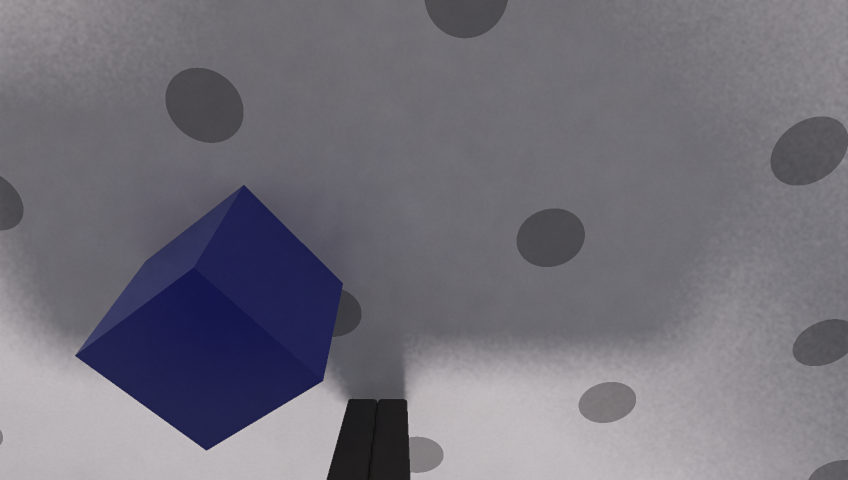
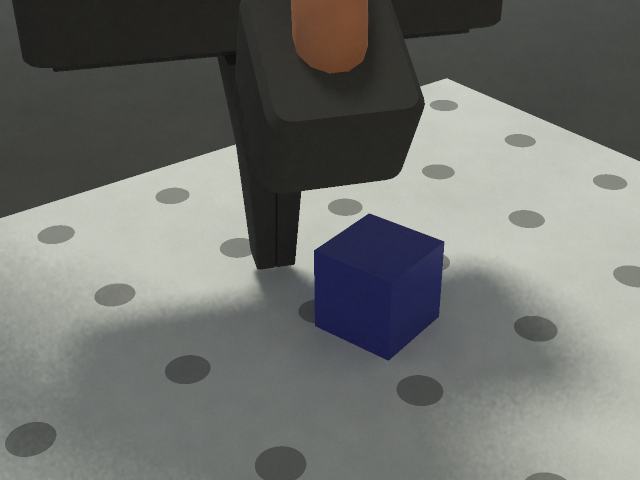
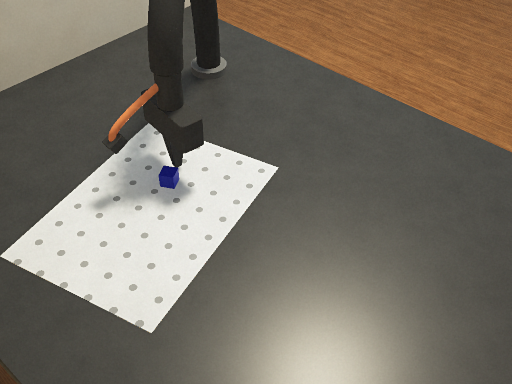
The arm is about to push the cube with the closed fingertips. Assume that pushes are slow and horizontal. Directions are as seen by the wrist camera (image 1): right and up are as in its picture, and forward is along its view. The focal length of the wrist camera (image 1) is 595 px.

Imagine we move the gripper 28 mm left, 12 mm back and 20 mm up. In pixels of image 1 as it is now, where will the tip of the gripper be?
(247, 343)

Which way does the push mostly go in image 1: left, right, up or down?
left

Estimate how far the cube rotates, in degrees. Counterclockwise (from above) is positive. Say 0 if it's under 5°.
-31
